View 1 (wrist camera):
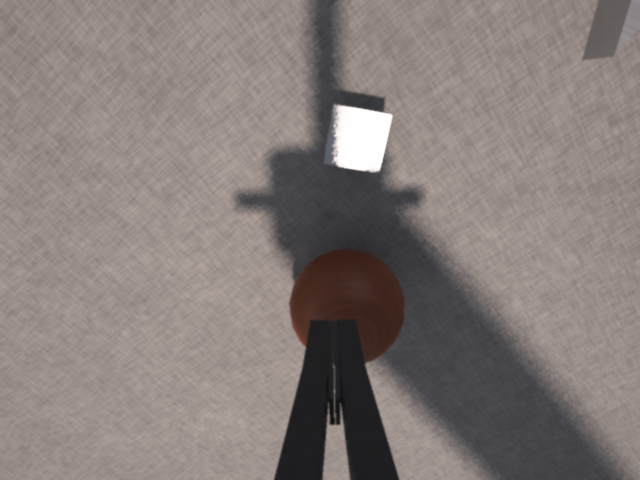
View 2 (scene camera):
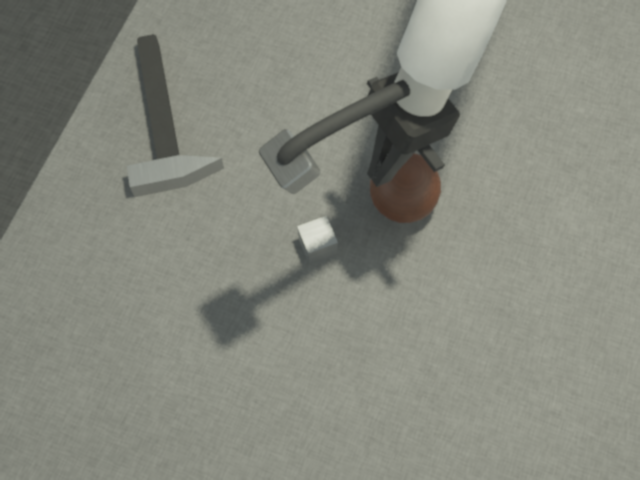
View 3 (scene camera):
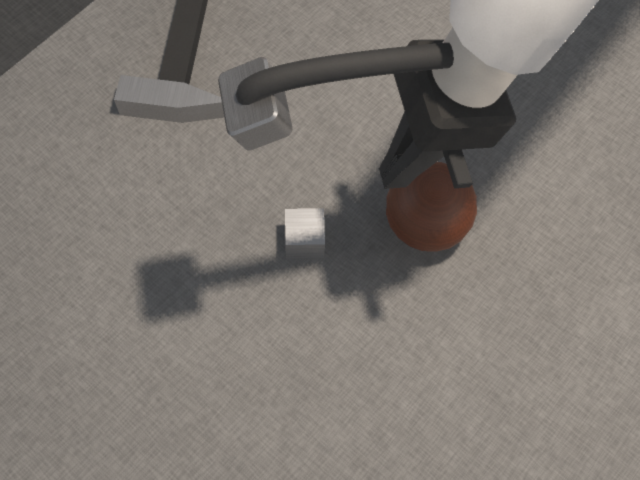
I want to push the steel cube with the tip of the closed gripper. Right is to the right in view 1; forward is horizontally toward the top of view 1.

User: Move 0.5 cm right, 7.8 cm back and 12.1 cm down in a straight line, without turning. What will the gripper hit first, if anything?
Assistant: The ball
